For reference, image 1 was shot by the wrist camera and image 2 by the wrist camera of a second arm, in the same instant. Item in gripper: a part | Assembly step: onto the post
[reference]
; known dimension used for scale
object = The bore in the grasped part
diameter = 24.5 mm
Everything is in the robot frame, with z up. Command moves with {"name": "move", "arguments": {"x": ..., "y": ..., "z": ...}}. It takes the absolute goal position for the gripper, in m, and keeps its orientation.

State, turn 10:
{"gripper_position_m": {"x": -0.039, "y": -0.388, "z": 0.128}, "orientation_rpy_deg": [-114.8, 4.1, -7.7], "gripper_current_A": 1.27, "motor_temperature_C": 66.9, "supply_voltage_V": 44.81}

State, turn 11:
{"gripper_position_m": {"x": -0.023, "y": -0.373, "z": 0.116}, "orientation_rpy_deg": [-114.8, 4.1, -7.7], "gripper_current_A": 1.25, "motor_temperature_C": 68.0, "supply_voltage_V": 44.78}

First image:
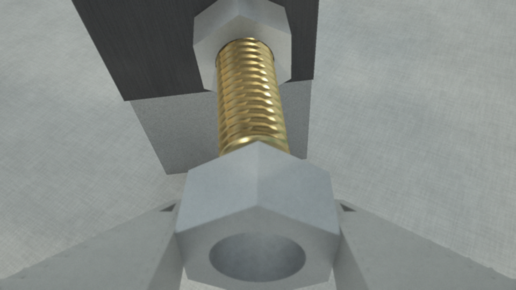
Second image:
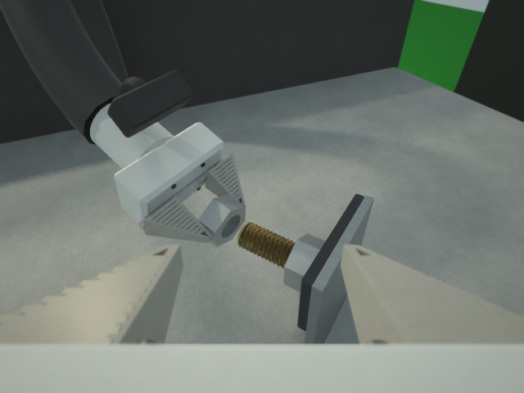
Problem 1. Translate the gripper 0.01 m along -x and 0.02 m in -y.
{"name": "move", "arguments": {"x": -0.033, "y": -0.393, "z": 0.116}}
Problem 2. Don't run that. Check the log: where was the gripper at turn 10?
{"x": -0.039, "y": -0.388, "z": 0.128}
